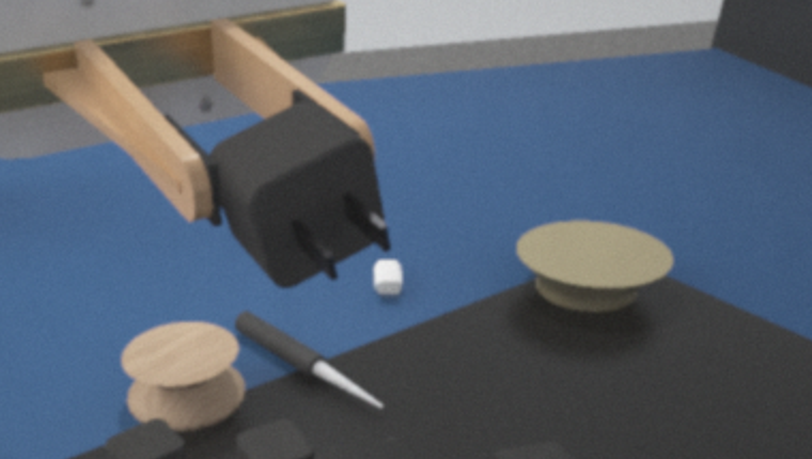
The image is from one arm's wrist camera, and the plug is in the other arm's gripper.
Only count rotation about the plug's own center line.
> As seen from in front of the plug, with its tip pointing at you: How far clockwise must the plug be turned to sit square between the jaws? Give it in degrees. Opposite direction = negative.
15
